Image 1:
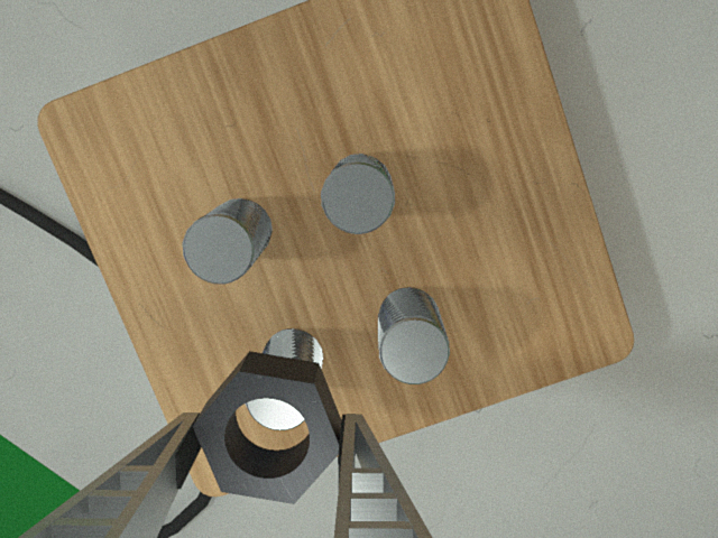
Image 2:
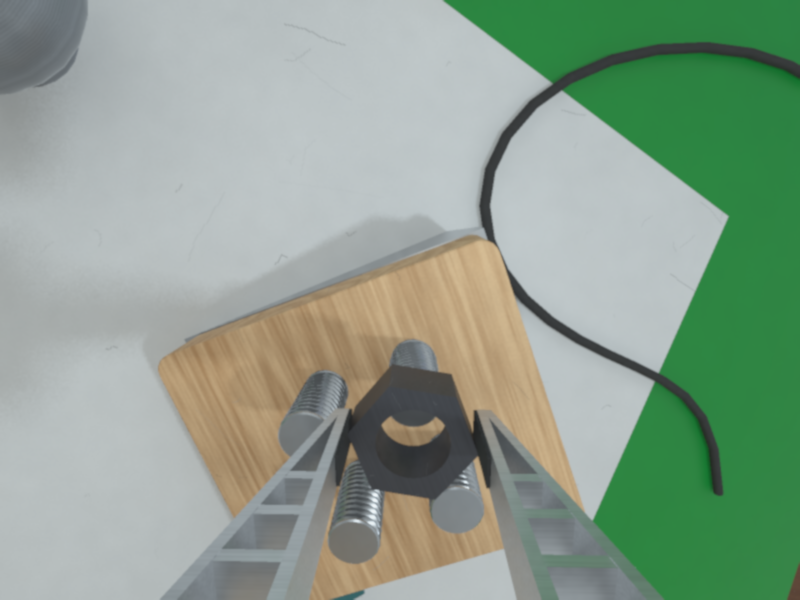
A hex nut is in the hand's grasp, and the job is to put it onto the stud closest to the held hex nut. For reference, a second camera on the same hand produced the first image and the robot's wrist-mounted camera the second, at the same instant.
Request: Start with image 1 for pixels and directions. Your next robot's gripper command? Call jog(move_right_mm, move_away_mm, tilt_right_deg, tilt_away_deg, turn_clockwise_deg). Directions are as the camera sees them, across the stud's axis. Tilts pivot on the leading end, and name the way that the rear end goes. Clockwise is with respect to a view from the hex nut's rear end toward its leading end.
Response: jog(-0.1, -0.1, 0, 0, 0)
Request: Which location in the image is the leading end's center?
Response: (275, 413)
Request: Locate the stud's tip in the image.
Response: (279, 399)
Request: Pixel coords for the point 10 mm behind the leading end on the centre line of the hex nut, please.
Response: (269, 431)
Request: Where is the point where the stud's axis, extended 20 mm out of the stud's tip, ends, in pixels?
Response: (267, 435)
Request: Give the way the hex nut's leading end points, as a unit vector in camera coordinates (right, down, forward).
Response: [0.02, -0.20, 0.98]
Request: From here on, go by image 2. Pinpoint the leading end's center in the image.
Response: (413, 415)
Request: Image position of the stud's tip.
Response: (413, 402)
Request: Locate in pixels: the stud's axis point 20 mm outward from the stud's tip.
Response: (413, 441)
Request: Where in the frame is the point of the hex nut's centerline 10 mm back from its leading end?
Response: (413, 436)
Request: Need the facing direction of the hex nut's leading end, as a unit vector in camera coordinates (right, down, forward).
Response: [0.03, -0.22, 0.97]
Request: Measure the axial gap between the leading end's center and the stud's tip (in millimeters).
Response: 8 mm
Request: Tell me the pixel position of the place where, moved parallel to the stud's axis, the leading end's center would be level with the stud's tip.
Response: (413, 401)
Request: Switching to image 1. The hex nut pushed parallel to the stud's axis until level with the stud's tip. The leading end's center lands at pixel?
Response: (279, 399)
